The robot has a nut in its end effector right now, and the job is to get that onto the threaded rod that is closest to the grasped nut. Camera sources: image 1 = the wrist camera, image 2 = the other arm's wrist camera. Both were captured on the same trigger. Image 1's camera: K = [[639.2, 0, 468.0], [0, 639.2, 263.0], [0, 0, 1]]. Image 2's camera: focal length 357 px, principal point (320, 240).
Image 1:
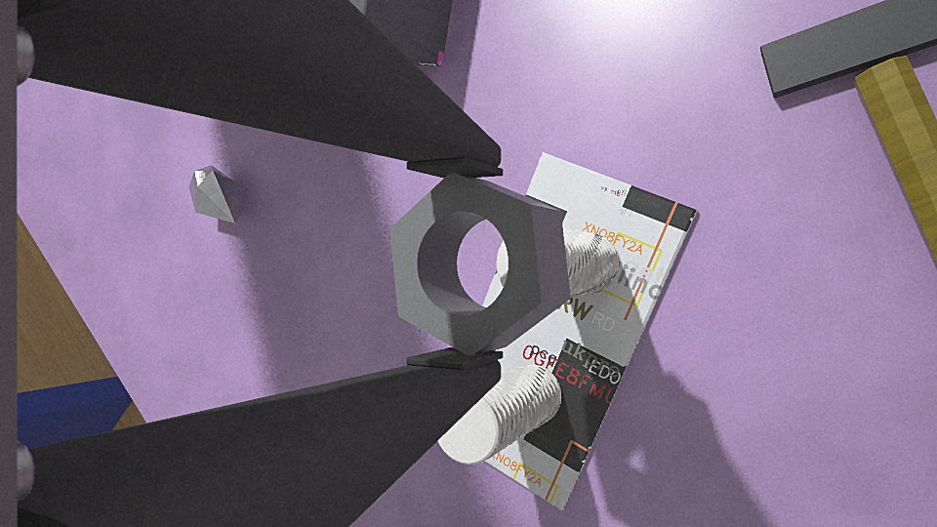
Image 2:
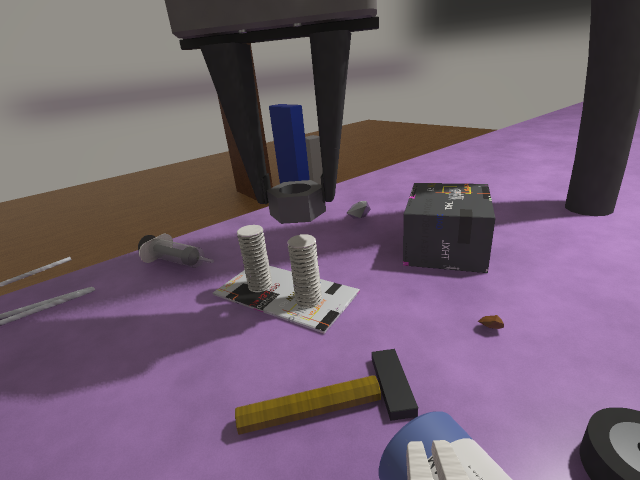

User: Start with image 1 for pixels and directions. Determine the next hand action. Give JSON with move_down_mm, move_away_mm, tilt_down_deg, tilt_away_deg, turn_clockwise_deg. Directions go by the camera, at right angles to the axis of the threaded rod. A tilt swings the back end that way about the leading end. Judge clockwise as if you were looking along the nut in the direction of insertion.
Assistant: {"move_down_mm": 0.0, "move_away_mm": 0.1, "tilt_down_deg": 0, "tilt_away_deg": 0, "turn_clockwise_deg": 0}
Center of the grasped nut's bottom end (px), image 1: (497, 263)
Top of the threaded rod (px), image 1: (530, 263)
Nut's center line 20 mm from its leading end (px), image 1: (461, 263)
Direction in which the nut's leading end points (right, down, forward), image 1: [0.47, 0.00, 0.89]
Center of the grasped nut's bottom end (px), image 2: (298, 213)
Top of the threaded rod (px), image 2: (301, 240)
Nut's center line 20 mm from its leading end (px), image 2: (295, 188)
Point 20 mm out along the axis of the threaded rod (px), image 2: (298, 217)
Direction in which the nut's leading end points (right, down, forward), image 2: [0.09, 0.90, 0.44]
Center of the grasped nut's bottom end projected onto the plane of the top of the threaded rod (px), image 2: (301, 240)
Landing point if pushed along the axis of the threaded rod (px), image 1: (530, 263)
